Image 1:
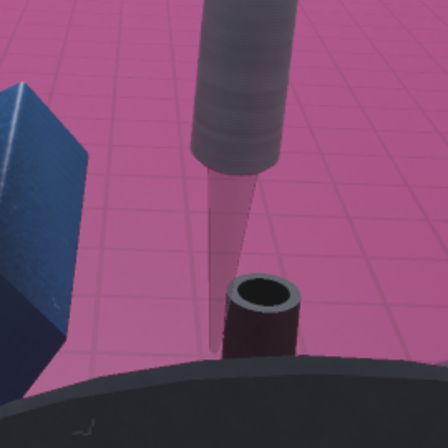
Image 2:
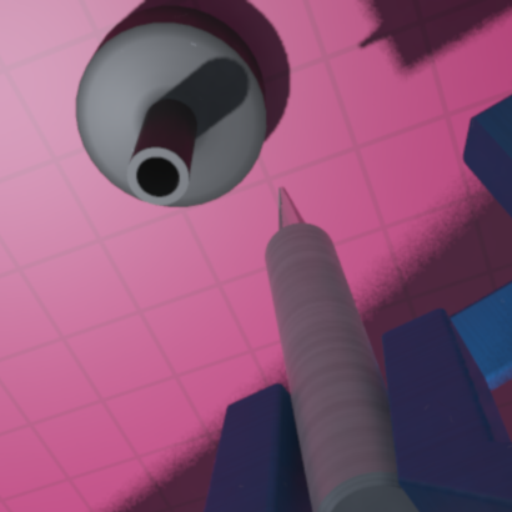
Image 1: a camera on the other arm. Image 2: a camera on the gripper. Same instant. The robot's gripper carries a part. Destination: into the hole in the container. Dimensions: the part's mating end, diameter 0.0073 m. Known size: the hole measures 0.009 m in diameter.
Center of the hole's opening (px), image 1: (263, 291)
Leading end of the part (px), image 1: (214, 350)
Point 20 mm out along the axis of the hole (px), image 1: (272, 180)
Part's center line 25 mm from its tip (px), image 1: (230, 196)
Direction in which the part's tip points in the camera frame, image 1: [-0.08, 0.95, 0.29]
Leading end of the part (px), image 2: (281, 189)
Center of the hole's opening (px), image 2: (158, 177)
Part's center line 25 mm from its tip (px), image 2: (295, 239)
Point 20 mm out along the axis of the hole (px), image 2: (147, 218)
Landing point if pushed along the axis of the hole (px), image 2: (281, 182)
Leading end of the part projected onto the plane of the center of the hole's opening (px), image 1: (212, 373)
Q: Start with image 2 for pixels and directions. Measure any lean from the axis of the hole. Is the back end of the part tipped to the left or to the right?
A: right
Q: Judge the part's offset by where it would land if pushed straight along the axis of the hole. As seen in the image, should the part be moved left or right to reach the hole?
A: Left
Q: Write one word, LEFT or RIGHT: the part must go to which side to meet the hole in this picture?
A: LEFT
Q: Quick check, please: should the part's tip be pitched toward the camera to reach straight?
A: Yes
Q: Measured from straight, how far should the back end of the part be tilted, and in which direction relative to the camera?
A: 3°, away from the camera
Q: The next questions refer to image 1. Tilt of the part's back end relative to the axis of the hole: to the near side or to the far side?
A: Near side
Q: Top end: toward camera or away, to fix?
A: away
